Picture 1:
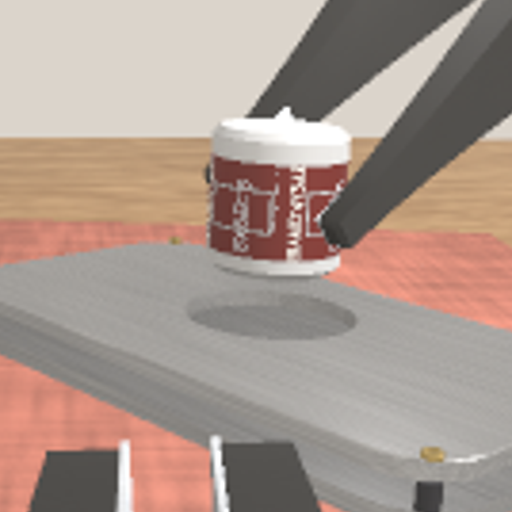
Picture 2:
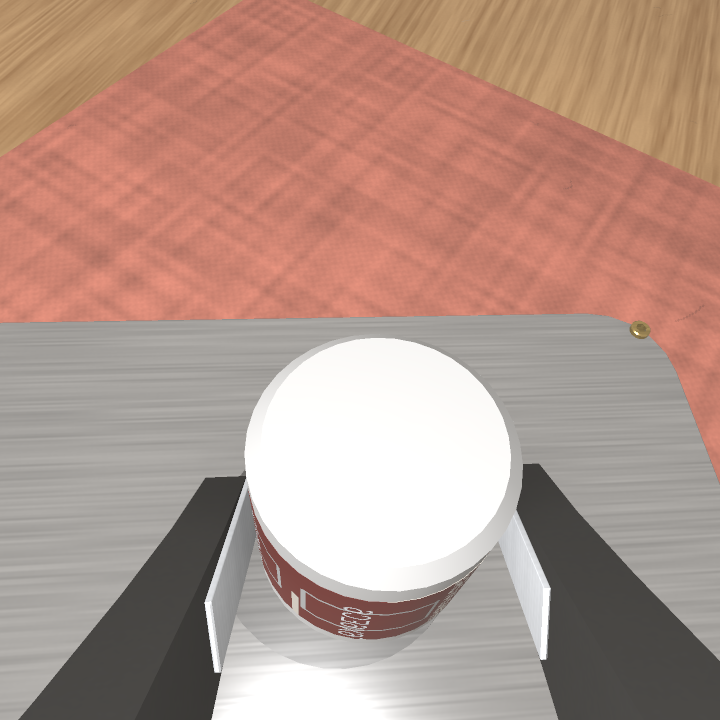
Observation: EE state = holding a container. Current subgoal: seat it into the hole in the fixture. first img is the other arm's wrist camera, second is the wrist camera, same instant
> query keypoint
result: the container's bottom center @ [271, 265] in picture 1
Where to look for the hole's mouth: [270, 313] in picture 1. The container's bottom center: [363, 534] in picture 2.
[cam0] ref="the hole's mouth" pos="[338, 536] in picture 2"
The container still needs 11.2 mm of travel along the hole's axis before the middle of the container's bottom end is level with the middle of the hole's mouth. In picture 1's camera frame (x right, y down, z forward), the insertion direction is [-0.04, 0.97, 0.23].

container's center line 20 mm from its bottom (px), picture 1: [277, 188]
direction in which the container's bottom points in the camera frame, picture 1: [-0.04, 0.97, 0.23]
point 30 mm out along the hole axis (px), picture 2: [348, 471]
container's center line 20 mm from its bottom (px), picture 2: [374, 489]
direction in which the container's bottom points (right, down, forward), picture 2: [-0.07, 0.54, 0.84]
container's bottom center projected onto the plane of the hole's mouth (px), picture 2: [358, 554]
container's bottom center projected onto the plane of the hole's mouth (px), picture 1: [268, 307]
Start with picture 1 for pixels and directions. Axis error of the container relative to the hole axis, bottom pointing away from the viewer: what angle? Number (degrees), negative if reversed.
0
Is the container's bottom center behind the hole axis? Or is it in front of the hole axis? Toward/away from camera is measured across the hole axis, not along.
behind
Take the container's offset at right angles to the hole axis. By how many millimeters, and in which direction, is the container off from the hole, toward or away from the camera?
5 mm away from the camera
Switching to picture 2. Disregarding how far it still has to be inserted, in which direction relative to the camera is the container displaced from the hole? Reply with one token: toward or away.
toward
